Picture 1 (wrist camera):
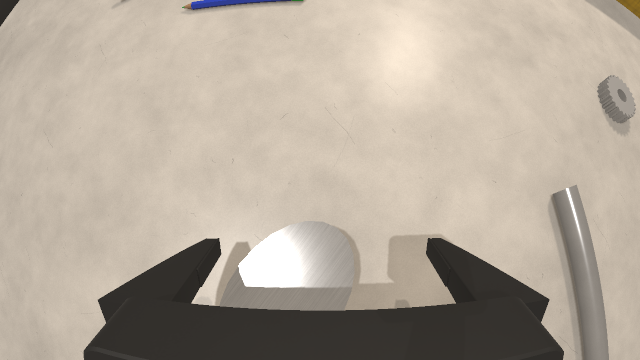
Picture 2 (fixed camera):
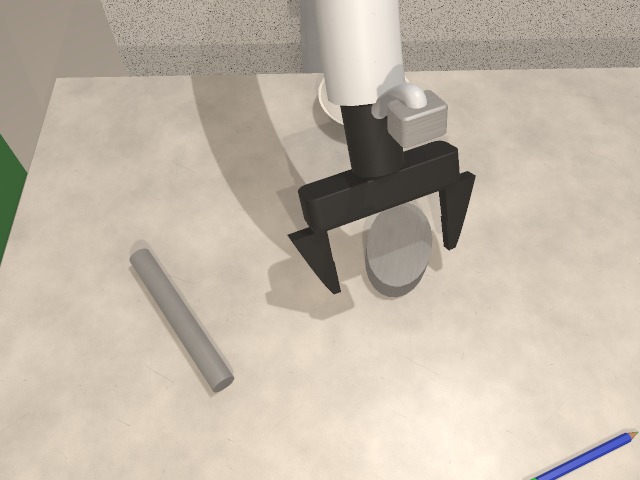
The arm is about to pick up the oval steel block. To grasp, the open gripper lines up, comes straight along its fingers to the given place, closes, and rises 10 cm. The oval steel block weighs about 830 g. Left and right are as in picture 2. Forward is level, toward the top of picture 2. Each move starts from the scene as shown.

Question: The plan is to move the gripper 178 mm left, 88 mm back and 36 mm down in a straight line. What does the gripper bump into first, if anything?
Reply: The oval steel block

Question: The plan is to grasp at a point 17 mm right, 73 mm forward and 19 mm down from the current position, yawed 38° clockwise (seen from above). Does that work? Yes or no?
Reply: No

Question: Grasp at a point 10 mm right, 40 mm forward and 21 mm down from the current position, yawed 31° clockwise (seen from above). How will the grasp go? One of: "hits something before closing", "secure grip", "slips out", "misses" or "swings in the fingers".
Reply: secure grip

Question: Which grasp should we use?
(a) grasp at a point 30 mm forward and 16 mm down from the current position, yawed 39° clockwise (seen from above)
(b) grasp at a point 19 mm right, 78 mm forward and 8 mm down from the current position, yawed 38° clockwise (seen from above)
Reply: (a)

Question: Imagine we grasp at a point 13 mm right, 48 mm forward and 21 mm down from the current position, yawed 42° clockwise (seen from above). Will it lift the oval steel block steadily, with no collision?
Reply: Yes

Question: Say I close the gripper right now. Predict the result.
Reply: The fingers miss it, and close on air.

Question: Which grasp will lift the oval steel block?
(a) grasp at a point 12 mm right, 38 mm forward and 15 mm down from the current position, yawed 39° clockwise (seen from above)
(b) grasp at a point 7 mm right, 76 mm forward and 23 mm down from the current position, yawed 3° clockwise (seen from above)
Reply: (a)

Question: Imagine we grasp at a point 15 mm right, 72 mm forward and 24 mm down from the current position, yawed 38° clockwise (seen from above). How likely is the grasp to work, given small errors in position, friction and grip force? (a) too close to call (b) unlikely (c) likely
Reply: b

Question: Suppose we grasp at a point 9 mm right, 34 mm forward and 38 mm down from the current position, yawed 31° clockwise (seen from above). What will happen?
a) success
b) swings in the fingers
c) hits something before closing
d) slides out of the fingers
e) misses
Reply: c

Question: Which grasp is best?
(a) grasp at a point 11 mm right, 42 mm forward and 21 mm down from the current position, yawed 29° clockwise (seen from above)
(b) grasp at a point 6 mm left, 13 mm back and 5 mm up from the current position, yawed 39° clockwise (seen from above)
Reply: (a)
